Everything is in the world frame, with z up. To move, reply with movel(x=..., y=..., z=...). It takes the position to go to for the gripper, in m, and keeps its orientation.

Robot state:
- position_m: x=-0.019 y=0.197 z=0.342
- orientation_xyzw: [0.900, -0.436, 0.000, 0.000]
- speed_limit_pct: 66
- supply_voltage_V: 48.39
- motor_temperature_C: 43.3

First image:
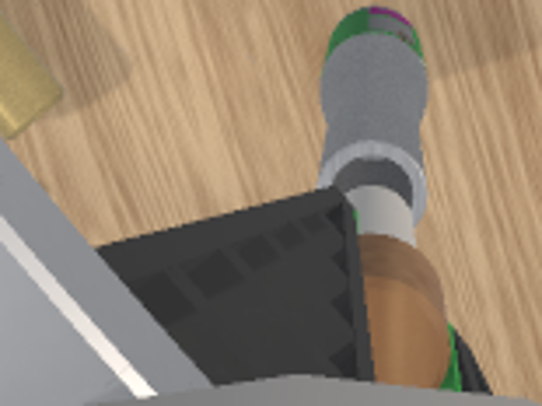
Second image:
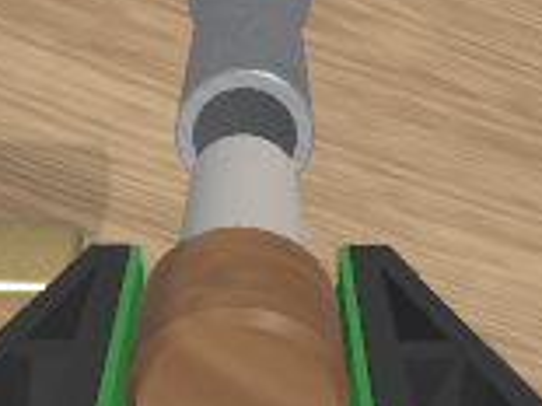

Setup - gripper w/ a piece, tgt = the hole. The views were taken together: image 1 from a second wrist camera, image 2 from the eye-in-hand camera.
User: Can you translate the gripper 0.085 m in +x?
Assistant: movel(x=0.066, y=0.197, z=0.342)
